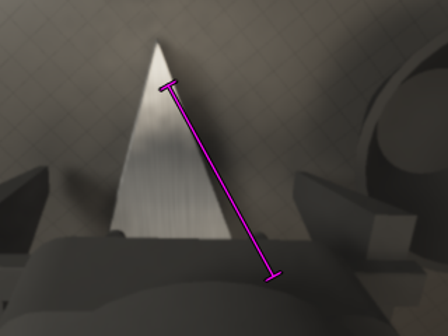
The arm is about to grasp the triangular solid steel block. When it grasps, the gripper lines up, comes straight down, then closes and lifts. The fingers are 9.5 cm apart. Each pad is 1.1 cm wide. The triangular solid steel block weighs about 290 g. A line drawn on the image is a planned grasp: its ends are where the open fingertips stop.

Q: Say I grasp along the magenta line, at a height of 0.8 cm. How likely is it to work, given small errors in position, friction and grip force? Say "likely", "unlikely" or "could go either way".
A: unlikely
